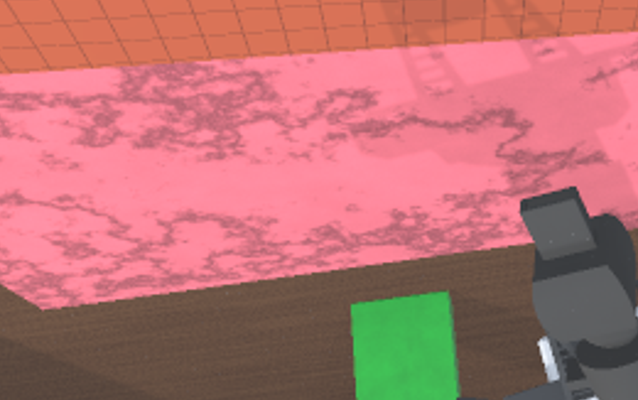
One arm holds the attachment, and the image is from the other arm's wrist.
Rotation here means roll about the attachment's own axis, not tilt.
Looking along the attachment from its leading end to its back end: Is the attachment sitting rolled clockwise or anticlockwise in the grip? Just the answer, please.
Clockwise

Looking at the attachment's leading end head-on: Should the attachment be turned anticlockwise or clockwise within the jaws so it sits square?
Anticlockwise
